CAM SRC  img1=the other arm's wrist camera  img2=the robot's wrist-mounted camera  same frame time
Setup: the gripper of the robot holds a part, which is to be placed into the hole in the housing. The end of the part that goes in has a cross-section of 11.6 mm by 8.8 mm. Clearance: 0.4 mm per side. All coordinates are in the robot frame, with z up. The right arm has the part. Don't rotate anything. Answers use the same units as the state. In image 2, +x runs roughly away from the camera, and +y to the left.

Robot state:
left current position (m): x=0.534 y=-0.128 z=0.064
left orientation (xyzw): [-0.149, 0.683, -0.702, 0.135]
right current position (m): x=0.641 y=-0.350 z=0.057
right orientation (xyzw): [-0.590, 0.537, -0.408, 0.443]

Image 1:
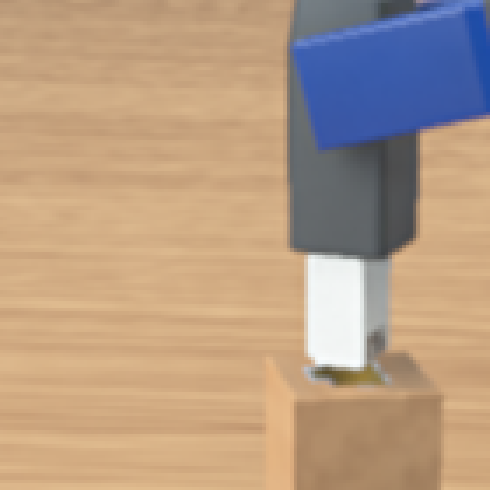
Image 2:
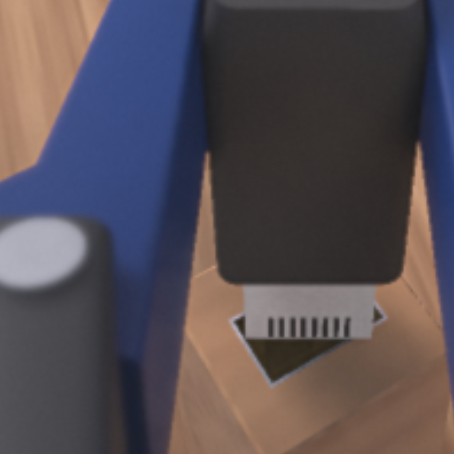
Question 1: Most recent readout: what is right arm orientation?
[-0.590, 0.537, -0.408, 0.443]
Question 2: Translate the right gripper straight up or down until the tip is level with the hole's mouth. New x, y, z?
x=0.641 y=-0.350 z=0.055
